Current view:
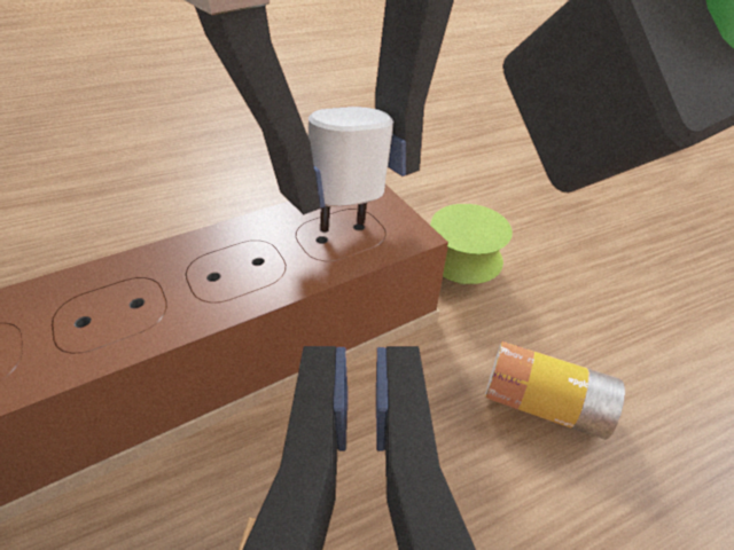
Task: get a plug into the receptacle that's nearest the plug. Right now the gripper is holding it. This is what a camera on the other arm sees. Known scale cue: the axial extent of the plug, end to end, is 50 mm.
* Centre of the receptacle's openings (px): [340, 233]
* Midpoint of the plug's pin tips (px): [342, 227]
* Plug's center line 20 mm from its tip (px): [346, 186]
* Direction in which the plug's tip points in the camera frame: [-0.10, 0.81, 0.57]
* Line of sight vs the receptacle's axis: 51.3°
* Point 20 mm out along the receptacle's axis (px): [339, 196]
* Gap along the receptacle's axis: 1.9 mm
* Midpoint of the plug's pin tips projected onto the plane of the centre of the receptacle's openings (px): [342, 230]
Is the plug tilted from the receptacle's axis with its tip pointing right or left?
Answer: Left
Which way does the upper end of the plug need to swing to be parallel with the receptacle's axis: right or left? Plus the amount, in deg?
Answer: Left, 5.5°
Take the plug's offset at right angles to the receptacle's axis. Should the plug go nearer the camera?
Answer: Yes
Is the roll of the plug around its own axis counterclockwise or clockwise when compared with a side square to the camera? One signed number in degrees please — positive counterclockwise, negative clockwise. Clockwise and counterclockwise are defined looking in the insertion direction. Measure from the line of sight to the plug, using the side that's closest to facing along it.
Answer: +32.4
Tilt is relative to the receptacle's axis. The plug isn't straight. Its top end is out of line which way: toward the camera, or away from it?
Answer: away
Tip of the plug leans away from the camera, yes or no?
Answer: No
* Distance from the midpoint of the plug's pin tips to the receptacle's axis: 2.4 mm
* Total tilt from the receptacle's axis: 10.1°
